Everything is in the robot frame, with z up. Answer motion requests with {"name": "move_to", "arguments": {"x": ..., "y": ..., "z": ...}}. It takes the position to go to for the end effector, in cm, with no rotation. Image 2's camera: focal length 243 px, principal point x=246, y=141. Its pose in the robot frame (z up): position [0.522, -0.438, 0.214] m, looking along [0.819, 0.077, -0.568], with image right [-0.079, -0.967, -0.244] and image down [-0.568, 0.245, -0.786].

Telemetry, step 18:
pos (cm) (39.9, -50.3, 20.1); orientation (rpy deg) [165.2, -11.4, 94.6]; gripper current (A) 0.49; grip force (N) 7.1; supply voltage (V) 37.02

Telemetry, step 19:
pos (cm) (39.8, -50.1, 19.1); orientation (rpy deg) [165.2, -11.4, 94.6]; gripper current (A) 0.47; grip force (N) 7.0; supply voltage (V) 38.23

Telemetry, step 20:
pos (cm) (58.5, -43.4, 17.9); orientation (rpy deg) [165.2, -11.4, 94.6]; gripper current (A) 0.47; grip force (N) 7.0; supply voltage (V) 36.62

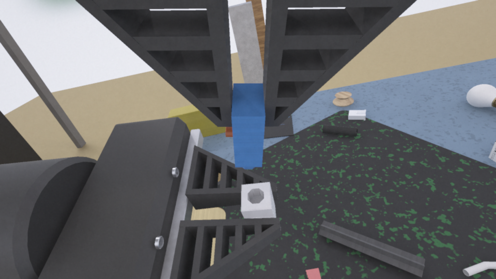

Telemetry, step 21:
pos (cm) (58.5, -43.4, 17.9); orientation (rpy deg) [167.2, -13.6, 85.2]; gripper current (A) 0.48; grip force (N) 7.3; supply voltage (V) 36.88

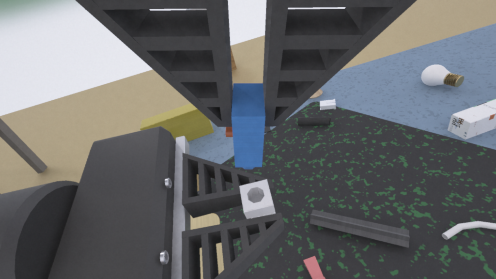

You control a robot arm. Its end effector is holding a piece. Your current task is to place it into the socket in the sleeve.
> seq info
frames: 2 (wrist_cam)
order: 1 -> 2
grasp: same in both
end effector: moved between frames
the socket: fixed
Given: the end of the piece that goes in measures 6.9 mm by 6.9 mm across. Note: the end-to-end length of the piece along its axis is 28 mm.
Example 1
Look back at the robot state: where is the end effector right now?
(58.5, -43.4, 17.9)
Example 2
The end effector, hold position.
{"name": "move_to", "arguments": {"x": 58.5, "y": -43.4, "z": 17.9}}
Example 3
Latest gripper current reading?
0.48 A
